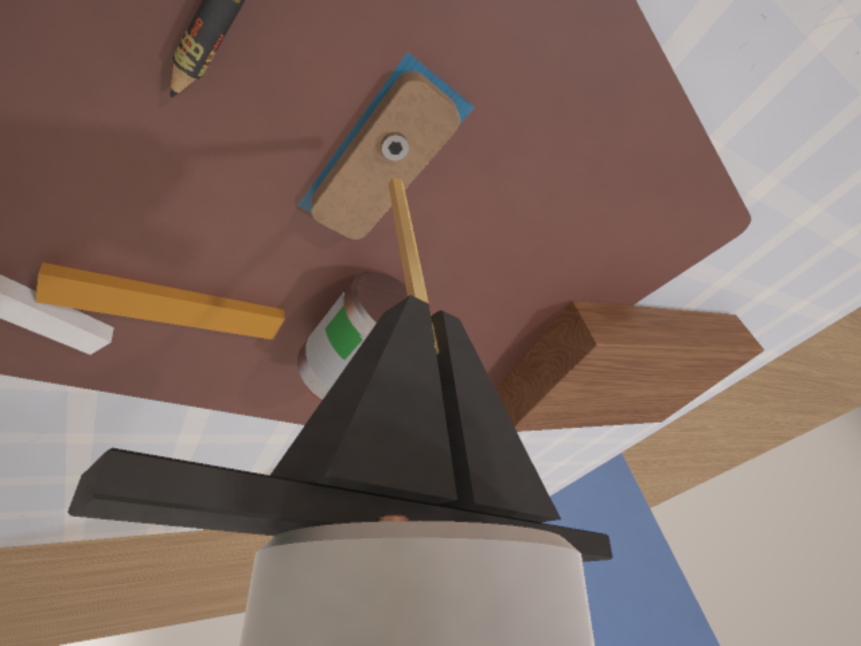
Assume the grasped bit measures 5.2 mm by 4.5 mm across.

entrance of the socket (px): x=395, y=148
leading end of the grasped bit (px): x=395, y=183
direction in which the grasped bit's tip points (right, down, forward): [-0.15, -0.74, 0.66]
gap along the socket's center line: 19 mm
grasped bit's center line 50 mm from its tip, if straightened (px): x=415, y=286
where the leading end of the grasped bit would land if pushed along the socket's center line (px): x=390, y=154
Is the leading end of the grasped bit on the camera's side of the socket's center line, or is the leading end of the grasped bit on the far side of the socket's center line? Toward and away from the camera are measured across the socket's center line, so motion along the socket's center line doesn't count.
far side
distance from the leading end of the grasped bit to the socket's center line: 3 mm
